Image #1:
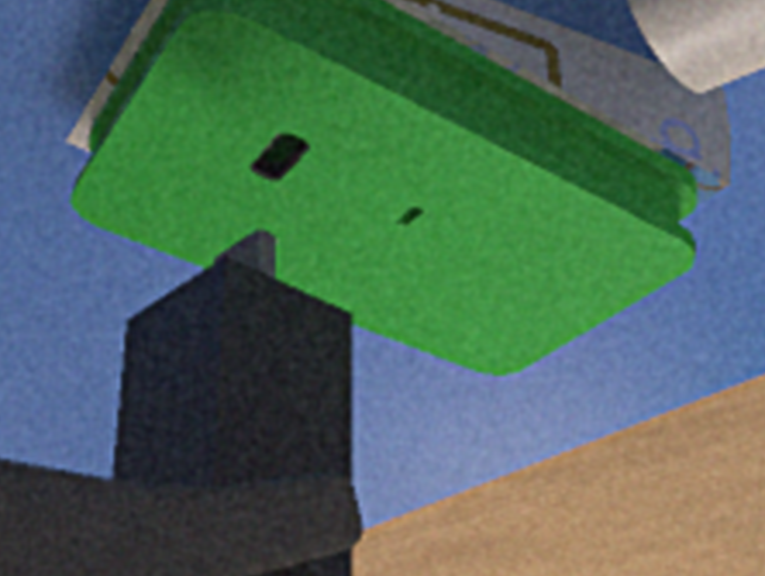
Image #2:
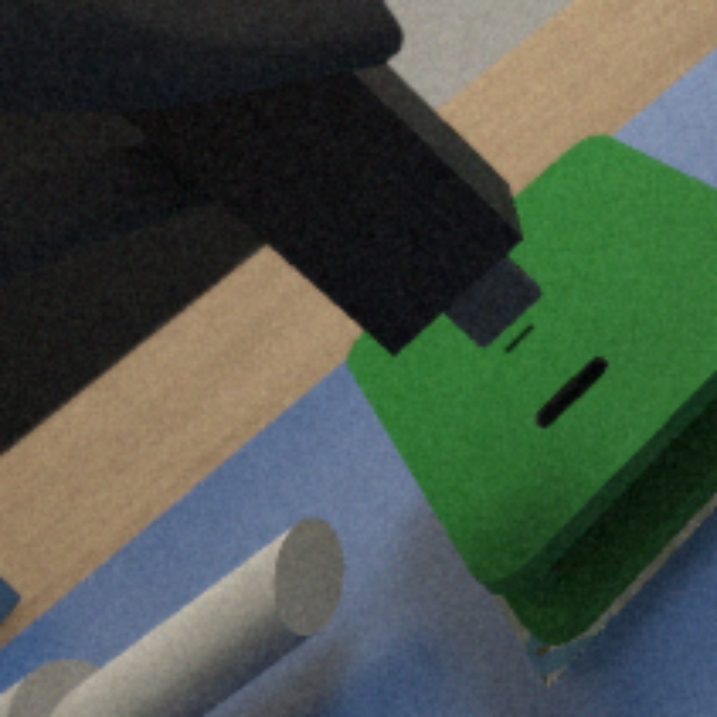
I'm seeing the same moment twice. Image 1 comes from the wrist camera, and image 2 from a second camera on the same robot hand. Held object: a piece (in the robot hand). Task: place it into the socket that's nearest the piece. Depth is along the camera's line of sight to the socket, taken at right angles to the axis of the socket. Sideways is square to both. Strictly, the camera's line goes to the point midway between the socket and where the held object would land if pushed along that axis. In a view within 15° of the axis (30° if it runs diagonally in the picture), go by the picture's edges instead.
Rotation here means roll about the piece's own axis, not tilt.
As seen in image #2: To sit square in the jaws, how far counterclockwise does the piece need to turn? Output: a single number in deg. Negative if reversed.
-18
